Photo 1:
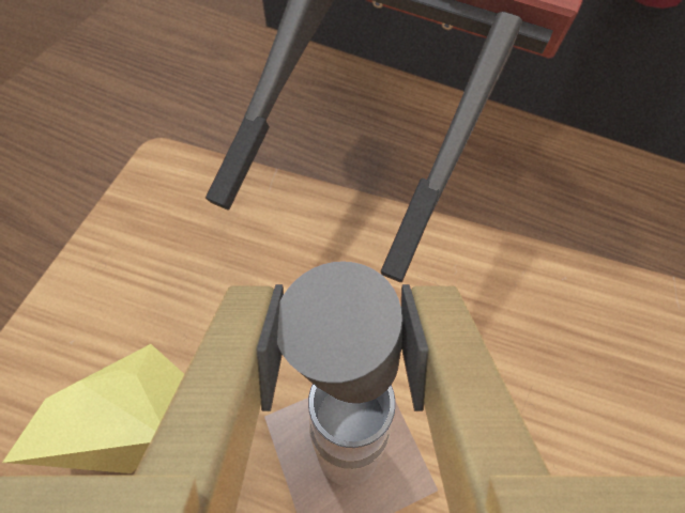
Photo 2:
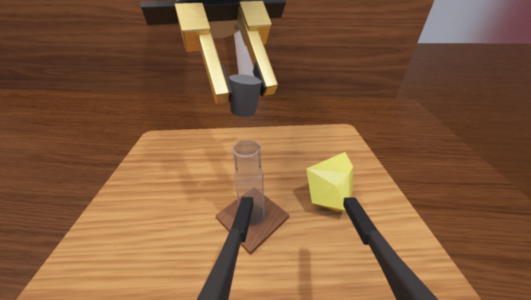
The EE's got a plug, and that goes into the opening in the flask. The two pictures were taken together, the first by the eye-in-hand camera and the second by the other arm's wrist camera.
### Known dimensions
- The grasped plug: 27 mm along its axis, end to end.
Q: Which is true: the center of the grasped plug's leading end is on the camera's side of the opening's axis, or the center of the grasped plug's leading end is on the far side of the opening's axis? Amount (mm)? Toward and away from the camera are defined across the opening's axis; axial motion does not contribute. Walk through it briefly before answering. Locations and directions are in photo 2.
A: Photo 2: bottom at (242, 111), opening at (246, 147)
Photo 1: bottom at (356, 359), opening at (351, 401)
Let g be the gap along the axis, d the offset away from photo 2's camera, and s the offset to the right in photo 2
s ≈ -0.3 mm
In photo 2 it looks 30.3 mm out along the axis: 0.8 g + 0.6 d = 30.3
In photo 1 it looks 9.7 mm out along the axis: 0.23 g - 0.96 d + 0.17 s = 9.7
Solving: g = 38.6 mm, d = -0.9 mm
Final answer: 0.9 mm to the camera's side
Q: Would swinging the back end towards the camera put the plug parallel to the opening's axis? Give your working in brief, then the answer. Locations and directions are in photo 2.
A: Bottom at (242, 111)
20 mm back along its center line: (244, 88)
If it were straight, that would be at (240, 88)
The difference has a component of 0.5 px away from the camera
At about 0.48 px/mm, that's 0.5 / 0.48 = 1.0 mm
Its back end leans asin(1.0 / 20) = 3° that way, so its bottom points towards the camera
Final answer: yes
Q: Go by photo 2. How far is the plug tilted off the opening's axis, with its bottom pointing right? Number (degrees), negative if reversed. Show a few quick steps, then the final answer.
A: Bottom at (242, 111)
20 mm back along its center line: (244, 88)
If it were straight, that would be at (240, 88)
The difference has a component of 4.0 px right
At about 1.28 px/mm, that's 4.0 / 1.28 = 3.1 mm
Its back end leans asin(3.1 / 20) = 9° that way, so its bottom points left
Final answer: -9
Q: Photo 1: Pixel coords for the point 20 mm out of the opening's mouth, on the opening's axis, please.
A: (353, 383)
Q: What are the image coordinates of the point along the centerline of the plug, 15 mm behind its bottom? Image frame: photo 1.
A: (346, 338)
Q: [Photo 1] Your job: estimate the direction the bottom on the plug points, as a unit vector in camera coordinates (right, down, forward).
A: [0.17, 0.49, 0.86]
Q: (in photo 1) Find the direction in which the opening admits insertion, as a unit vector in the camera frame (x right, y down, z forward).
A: [0.00, 0.50, 0.86]
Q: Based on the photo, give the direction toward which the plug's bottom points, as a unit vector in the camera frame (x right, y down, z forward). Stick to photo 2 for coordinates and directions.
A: [-0.14, 0.82, 0.55]
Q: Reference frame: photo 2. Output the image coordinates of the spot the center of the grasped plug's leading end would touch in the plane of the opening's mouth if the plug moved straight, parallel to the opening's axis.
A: (246, 148)
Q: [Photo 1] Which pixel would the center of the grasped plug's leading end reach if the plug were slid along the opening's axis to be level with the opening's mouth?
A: (353, 398)
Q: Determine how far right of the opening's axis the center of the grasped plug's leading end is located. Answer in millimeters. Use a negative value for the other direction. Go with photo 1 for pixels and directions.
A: 0.5
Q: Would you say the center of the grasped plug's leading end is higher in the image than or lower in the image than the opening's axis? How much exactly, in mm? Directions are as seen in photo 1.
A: 0.8 mm higher
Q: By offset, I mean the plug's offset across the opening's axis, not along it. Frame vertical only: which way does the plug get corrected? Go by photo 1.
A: Toward the bottom
